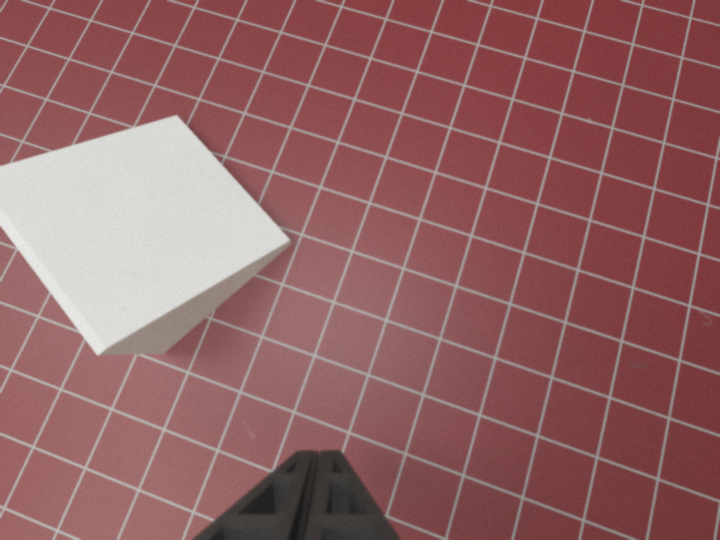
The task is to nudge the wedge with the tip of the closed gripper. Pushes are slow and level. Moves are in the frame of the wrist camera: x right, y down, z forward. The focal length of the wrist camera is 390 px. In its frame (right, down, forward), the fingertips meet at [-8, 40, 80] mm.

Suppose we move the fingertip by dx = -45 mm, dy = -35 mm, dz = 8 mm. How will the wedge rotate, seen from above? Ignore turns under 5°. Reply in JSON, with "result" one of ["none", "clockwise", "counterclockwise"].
{"result": "clockwise"}
